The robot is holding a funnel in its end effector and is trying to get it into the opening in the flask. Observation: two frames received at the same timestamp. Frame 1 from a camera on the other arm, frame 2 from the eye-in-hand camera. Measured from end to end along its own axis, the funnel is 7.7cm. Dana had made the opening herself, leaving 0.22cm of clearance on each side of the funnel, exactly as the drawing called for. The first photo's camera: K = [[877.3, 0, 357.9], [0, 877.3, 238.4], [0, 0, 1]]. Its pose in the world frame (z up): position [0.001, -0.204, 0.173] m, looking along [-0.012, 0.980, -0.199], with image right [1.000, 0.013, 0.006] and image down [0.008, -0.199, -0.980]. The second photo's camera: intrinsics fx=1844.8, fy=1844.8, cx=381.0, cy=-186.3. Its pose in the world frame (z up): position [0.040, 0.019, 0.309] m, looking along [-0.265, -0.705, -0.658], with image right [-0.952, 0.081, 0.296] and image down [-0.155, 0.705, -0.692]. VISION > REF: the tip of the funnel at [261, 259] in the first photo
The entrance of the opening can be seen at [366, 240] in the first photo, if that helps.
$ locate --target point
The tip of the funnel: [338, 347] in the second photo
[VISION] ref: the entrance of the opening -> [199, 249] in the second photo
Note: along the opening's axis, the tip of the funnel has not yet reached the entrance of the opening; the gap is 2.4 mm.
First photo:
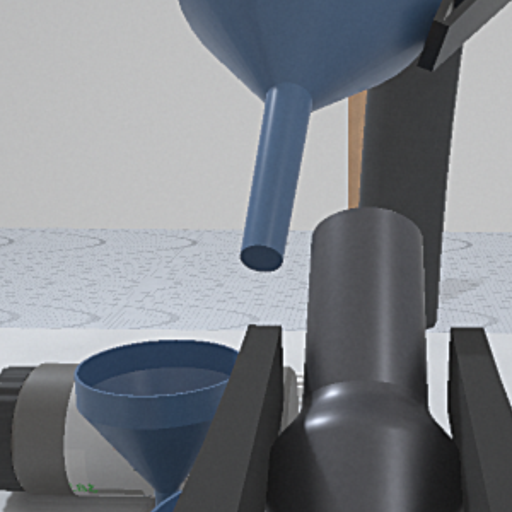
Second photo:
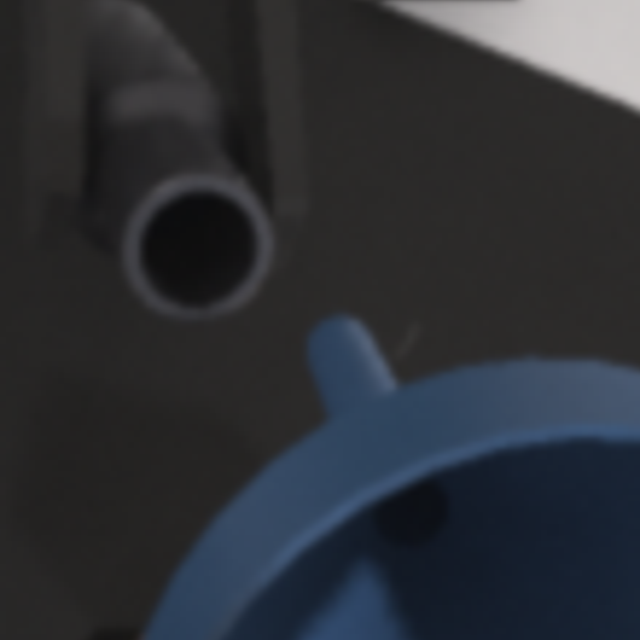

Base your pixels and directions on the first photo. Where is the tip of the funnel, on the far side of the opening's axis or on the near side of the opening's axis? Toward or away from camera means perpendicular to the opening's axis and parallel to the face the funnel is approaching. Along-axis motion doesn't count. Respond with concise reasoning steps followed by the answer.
The first photo: tip at [261, 259], opening at [366, 240]
The second photo: tip at [338, 347], opening at [199, 249]
Let g be the gap along the axis, d the offset away from the first photo's camera, and s the offset to the right in the first photo
s ≈ -15.0 mm
In the first photo it looks -3.0 mm out along the axis: 0.8 g - 0.59 d - 0.05 s = -3.0
In the second photo it looks 15.9 mm out along the axis: 0.33 g + 0.79 d - 0.52 s = 15.9
Solving: g = 2.2 mm, d = 9.3 mm
Final answer: Far side

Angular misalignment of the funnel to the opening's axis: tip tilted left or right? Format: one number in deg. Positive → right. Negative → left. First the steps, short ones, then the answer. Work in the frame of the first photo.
Tip at [261, 259]
50 mm back along its center line: [298, 48]
If it were straight, that would be at [283, 35]
The difference has a component of 15.4 px right
At about 5.46 px/mm, that's 15.4 / 5.46 = 2.8 mm
Its back end leans asin(2.8 / 50) = 3° that way, so its tip points left
Final answer: -3

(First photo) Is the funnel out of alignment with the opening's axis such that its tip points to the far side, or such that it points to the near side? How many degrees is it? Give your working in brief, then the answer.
Tip at [261, 259]
50 mm back along its center line: [298, 48]
If it were straight, that would be at [283, 35]
The difference has a component of 11.3 px to the far side
At about 4.21 px/mm, that's 11.3 / 4.21 = 2.7 mm
Its back end leans asin(2.7 / 50) = 3° that way, so its tip points to the near side
Final answer: 3° to the near side

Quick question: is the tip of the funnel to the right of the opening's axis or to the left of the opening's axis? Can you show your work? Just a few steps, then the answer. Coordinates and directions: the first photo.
Tip at [261, 259], opening at [366, 240]
Gap along the axis ≈ 2.4 mm
Pushed straight in, it lands at [260, 272]
Its miss has a component of 104.7 px left
Scale that way ≈ 6.99 px/mm
Offset = 104.7 / 6.99 = 15.0 mm
Final answer: Left
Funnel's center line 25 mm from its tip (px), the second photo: [386, 456]
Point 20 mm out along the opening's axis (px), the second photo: [234, 312]
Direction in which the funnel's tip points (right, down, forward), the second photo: [-0.20, -0.11, 0.97]
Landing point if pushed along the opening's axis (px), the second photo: [332, 339]

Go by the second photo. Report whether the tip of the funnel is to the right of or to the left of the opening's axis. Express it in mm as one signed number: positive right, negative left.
14.0
